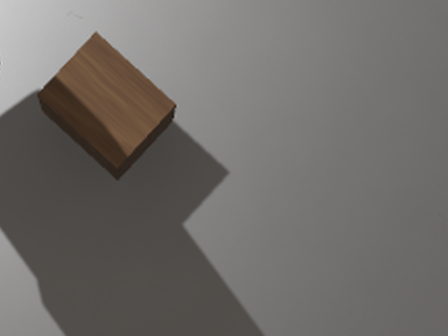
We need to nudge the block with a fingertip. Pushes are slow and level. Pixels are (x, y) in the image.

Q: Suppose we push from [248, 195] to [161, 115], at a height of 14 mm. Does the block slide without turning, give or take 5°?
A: No
